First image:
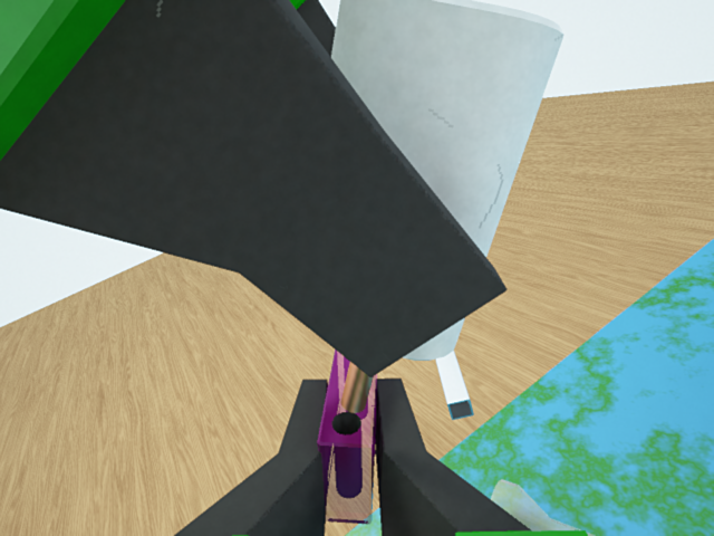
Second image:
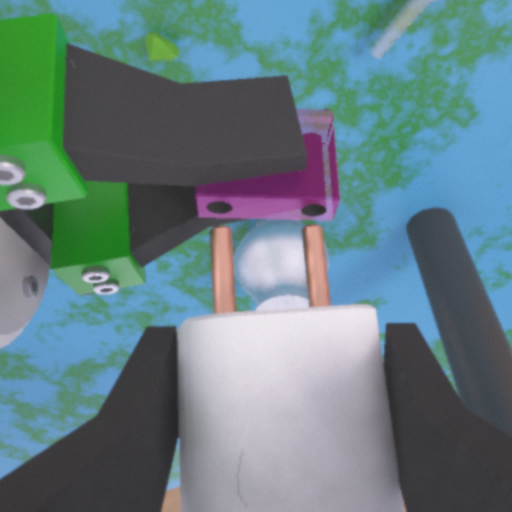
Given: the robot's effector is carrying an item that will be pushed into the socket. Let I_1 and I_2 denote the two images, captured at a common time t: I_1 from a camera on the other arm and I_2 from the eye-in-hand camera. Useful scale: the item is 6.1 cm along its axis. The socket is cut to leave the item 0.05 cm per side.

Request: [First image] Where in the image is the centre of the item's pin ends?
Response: x=364, y=374
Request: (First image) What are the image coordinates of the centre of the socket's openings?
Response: x=351, y=384
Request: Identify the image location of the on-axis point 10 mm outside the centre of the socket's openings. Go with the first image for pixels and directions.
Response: x=350, y=344
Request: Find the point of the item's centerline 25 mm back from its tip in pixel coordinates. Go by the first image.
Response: x=394, y=257
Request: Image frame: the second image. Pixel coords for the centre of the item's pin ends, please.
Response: x=267, y=227
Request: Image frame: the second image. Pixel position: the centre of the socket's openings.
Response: x=267, y=209
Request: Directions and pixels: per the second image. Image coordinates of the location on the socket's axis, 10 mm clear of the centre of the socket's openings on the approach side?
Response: x=267, y=254
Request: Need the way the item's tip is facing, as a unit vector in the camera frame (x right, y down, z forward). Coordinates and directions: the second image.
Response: [-0.09, -0.94, 0.31]
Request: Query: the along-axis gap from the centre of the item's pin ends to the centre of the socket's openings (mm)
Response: 3 mm
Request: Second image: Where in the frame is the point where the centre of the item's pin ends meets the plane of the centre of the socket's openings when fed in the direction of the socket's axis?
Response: x=267, y=215
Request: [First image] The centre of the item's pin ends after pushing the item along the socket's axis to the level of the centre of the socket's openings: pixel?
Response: x=364, y=384
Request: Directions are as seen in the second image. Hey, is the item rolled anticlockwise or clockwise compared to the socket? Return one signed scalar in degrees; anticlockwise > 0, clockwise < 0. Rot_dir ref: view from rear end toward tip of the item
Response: -10
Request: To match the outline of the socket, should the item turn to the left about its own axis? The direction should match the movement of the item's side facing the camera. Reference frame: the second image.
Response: Yes
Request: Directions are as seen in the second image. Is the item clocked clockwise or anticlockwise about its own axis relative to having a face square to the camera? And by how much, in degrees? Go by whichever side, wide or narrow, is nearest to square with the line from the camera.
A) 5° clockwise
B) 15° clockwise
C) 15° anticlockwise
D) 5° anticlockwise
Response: B
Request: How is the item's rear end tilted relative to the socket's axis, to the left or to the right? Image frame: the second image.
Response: Right
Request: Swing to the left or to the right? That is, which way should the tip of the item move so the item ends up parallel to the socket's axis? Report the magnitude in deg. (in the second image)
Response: Right, 4°
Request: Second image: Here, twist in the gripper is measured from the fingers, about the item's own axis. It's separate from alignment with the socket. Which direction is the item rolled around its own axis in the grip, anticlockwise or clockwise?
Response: Clockwise
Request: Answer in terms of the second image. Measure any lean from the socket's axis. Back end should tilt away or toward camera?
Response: toward
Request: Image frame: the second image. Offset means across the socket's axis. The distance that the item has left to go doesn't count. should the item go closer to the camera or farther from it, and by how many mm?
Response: closer to the camera, 3 mm
